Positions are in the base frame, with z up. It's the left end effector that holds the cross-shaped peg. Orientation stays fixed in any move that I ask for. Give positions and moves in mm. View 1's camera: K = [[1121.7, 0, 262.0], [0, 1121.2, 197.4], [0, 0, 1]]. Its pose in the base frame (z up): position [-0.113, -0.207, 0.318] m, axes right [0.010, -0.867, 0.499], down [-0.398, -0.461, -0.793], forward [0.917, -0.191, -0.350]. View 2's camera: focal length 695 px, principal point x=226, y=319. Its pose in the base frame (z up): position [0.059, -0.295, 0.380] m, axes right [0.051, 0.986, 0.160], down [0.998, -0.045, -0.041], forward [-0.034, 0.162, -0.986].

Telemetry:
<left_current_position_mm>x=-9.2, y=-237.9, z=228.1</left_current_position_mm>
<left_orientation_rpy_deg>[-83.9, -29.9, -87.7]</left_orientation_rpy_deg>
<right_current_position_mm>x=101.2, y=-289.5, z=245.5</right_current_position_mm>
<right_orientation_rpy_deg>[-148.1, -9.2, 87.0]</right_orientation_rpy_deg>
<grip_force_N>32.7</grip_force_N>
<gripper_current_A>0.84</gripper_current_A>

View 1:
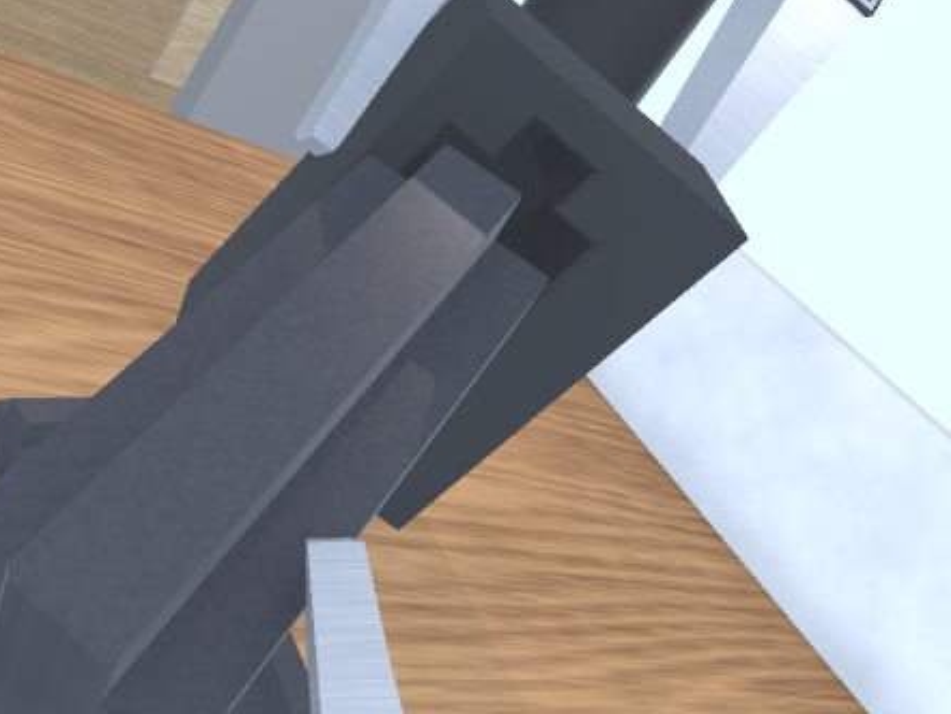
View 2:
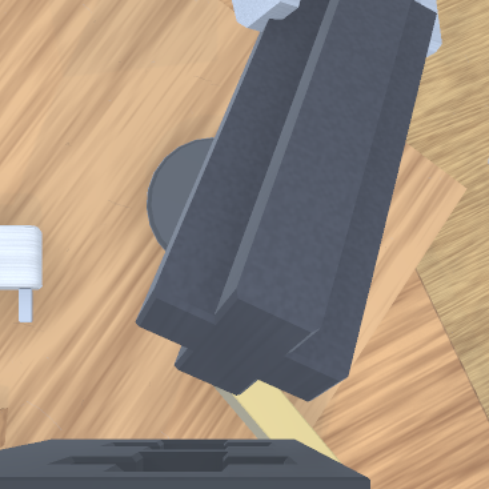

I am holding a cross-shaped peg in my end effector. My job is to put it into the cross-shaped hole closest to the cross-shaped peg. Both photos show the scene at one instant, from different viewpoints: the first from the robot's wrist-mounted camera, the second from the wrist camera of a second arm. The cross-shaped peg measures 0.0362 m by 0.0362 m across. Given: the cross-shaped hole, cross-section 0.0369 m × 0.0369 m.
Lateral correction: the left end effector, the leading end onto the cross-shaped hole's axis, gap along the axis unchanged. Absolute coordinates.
x=-10.0, y=-248.5, z=230.1
